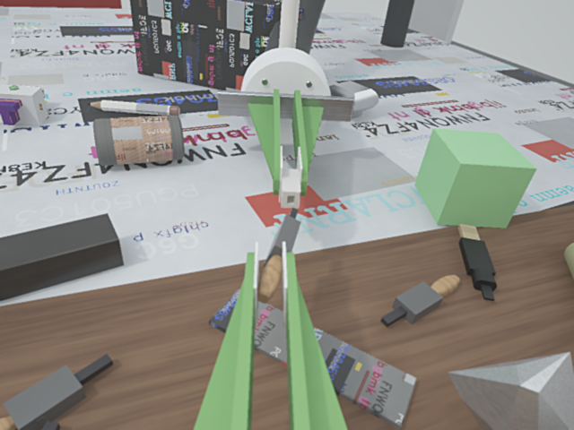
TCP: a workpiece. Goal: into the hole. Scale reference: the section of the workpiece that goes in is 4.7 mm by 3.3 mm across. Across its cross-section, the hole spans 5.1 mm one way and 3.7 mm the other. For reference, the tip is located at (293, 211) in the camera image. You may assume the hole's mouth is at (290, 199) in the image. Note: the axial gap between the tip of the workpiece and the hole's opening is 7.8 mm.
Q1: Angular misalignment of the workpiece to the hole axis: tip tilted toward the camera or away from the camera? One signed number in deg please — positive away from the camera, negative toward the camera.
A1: +2
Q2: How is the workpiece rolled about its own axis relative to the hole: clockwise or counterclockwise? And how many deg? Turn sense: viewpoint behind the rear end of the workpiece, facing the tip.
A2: Can't tell exactly from this view: somewhere between 41 degrees clockwise and 9 degrees clockwise. A closer look or another angle would help.
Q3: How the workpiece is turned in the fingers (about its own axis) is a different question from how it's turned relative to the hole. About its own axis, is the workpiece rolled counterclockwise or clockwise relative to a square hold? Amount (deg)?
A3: Hard to tell from this view: somewhere between 41 degrees clockwise and 9 degrees clockwise. I'd look again from closer, or from another side.
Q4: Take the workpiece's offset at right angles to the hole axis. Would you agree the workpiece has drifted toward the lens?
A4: No
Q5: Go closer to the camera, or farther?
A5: Closer.
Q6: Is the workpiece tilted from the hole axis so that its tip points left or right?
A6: right
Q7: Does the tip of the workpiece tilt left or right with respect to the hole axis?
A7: right
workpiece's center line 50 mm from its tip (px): (270, 277)
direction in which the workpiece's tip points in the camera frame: [0.20, -0.55, 0.81]
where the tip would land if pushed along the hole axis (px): (293, 203)
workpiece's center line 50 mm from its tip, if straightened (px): (298, 281)
